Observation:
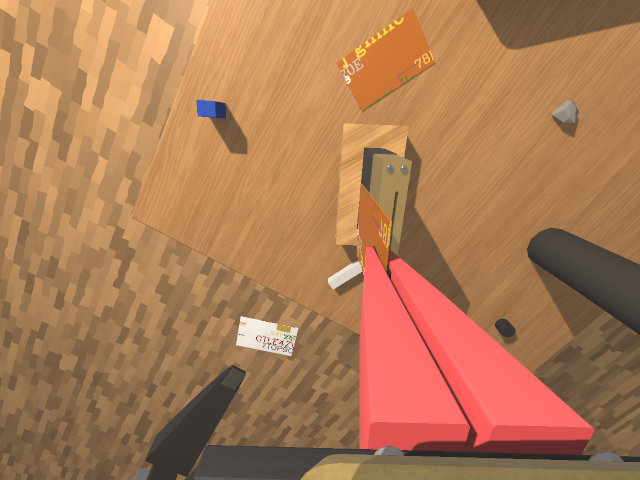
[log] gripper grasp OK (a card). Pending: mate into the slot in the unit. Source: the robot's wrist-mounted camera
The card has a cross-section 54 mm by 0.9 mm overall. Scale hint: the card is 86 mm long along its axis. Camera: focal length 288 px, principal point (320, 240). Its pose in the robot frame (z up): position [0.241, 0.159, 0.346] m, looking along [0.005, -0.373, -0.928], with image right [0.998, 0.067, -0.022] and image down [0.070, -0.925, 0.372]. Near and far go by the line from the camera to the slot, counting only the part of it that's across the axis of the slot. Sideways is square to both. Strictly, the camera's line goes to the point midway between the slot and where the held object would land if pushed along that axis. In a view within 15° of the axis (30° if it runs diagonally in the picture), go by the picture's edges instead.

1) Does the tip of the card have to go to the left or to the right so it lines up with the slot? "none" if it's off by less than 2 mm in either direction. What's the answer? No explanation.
Right
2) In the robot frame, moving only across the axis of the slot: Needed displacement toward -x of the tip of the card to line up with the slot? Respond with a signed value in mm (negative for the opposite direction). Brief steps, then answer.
Move to the right ≈ 19.2 mm, along [0.85, 0.53, 0.00]
Move away from the viewer ≈ 17.9 mm, along [0.53, -0.85, 0.00]
x: 19.2 × 0.85 + 17.9 × 0.53 = 25.8 mm
Answer: -25.8
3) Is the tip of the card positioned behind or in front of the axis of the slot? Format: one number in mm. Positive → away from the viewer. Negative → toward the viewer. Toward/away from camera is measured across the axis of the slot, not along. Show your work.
Tip at (358, 219), slot at (391, 227)
Gap along the axis ≈ 1.5 mm
Pushed straight in, it lands at (358, 219)
Its miss has a component of 22.3 px toward the viewer
Scale that way ≈ 1.25 px/mm
Offset = 22.3 / 1.25 = 17.8 mm
Answer: -17.8
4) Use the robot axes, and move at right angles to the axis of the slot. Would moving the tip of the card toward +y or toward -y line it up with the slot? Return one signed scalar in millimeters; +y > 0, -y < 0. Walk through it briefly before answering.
Move to the right ≈ 19.2 mm, along [0.85, 0.53, 0.00]
Move away from the viewer ≈ 17.9 mm, along [0.53, -0.85, 0.00]
y: 19.2 × 0.53 + 17.9 × -0.85 = -5.0 mm
Answer: -5.0
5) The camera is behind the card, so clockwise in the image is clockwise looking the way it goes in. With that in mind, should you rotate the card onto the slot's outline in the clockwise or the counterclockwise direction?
Rotate it in the clockwise direction.
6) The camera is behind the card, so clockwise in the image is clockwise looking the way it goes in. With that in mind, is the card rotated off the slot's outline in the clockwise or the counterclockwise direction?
It's rotated off in the counterclockwise direction.
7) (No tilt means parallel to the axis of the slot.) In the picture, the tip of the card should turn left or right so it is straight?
right
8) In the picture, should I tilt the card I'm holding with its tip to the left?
No
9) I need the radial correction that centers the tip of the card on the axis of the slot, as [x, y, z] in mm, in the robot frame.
[25.7, -5.0, 0.0]
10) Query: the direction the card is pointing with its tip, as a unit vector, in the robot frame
[-0.04, 0.00, -1.00]
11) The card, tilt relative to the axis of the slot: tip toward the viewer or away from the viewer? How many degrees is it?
1° toward
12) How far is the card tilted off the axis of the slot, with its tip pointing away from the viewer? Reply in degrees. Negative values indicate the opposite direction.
-1
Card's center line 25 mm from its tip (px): (364, 231)
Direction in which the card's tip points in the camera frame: [-0.02, -0.37, 0.93]
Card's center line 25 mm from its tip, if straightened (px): (362, 231)
